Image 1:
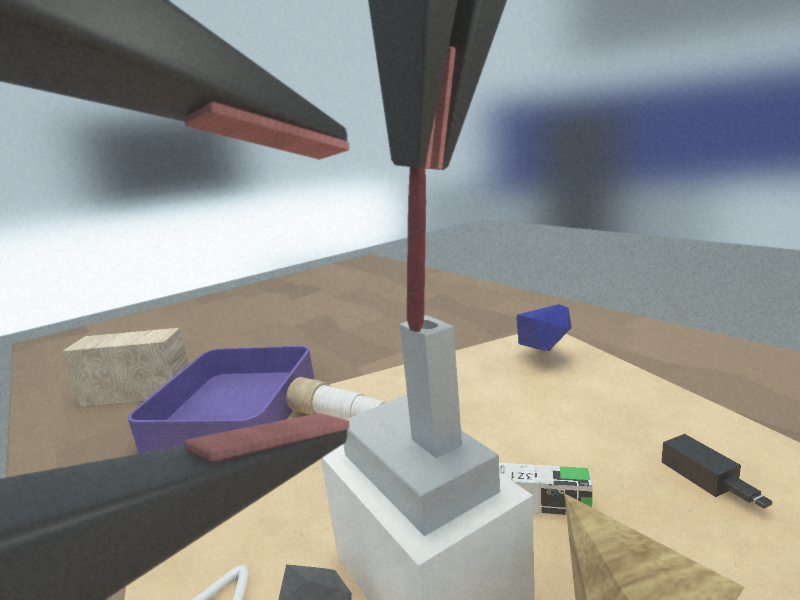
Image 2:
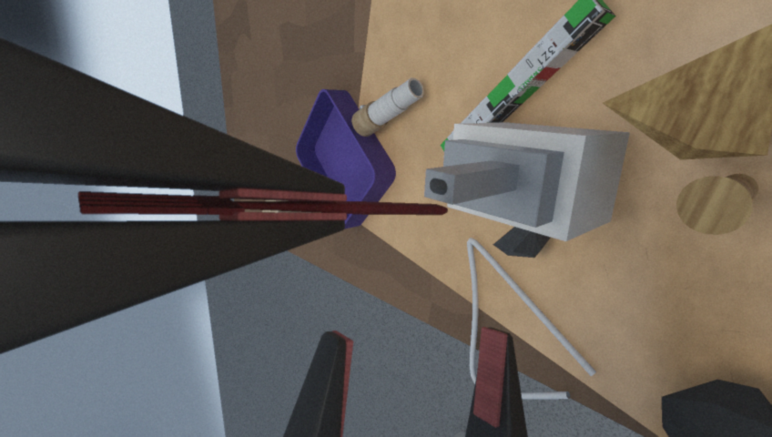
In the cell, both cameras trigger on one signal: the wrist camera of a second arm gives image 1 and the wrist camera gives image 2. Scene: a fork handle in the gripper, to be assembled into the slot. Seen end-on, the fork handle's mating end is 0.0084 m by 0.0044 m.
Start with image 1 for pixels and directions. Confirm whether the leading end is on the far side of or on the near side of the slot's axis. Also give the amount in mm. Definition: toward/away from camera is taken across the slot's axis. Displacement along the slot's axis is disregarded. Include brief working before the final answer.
Image 1: leading end at [415, 330], slot at [426, 324]
Image 2: leading end at [444, 209], slot at [438, 186]
Let g be the gap along the axis, d the offset away from image 1's camera, and s the offset to the right in image 1
s ≈ -4.5 mm
In image 1 it looks -1.9 mm out along the axis: 0.93 g + 0.36 d = -1.9
In image 2 it looks 11.1 mm across the axis (down is positive): -0.78 d - 0.62 s = 11.1
Solving: g = 2.1 mm, d = -10.7 mm
=> near side, 10.7 mm
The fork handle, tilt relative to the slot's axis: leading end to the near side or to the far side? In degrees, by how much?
near side, 8°
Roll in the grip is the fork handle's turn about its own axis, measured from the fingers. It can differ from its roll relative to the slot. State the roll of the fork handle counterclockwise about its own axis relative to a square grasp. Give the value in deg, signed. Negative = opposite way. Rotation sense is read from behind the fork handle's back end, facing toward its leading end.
-14
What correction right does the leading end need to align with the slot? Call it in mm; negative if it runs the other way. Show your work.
Leading end at [415, 330], slot at [426, 324]
Gap along the axis ≈ 2.0 mm
Pushed straight in, it lands at [415, 335]
Its miss has a component of 11.6 px left
Scale that way ≈ 2.55 px/mm
Offset = 11.6 / 2.55 = 4.5 mm
=> 4.5
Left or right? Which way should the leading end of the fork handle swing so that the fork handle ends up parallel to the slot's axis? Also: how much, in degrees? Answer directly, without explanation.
right, 6°
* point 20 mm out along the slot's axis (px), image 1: [421, 276]
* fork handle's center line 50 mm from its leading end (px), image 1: [417, 197]
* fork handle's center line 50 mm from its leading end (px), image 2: [356, 207]
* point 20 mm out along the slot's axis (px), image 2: [408, 191]
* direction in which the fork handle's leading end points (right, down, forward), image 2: [0.77, 0.00, 0.64]
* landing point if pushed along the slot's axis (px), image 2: [446, 208]
